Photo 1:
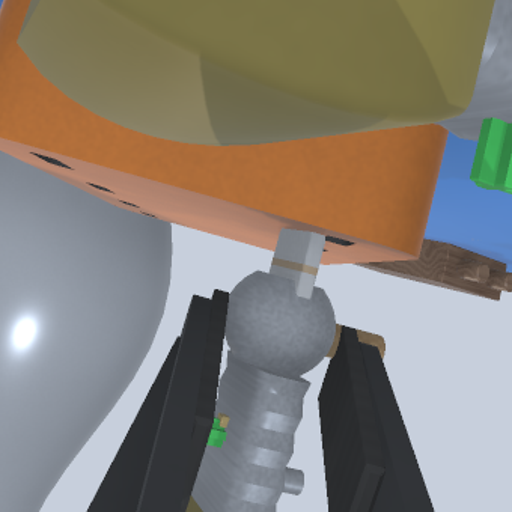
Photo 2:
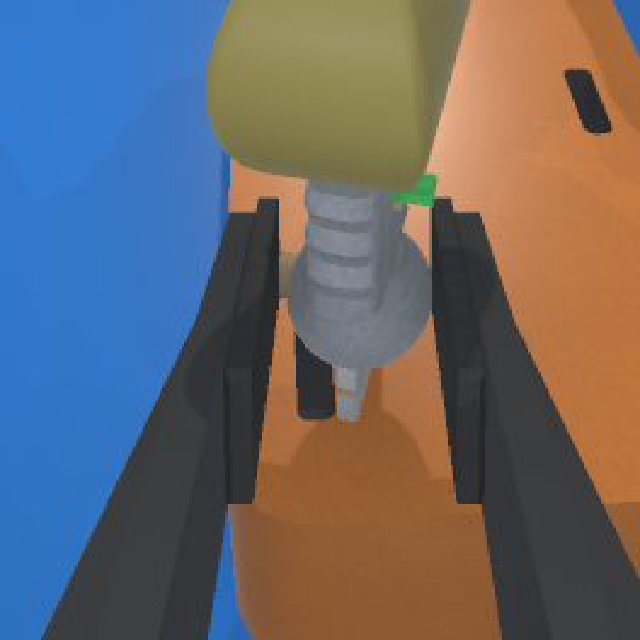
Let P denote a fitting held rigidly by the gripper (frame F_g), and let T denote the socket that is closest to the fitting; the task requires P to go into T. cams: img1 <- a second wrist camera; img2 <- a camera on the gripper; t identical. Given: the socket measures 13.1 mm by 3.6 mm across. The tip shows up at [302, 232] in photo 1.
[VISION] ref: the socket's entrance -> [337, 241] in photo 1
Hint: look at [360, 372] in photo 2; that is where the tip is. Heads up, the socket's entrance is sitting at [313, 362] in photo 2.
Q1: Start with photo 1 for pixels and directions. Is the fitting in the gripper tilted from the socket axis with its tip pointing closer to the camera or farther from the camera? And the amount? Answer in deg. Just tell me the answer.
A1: 0°

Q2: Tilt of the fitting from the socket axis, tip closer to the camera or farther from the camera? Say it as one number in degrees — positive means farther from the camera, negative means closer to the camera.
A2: 0

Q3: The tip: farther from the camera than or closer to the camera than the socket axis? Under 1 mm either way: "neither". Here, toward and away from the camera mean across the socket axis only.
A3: Closer

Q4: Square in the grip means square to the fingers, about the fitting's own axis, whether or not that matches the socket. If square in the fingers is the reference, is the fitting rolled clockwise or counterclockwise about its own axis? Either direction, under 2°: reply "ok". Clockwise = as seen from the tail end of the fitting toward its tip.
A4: Clockwise

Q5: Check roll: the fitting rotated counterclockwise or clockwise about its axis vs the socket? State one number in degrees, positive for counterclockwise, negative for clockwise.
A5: -17
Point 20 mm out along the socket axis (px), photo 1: [294, 408]
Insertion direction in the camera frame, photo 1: [0.27, -0.94, 0.20]
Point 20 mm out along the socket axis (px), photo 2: [308, 207]
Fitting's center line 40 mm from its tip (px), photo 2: [358, 28]
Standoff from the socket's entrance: 0 mm
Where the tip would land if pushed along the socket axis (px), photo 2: [360, 373]
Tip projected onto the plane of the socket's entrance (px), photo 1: [303, 230]

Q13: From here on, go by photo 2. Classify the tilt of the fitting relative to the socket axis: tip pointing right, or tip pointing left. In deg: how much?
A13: 0°
